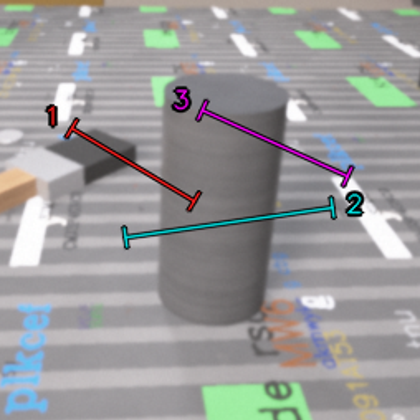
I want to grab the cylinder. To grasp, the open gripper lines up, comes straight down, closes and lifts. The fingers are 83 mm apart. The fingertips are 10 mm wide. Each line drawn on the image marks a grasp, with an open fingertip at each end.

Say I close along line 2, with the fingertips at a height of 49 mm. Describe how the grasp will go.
It slips out as the fingers close.
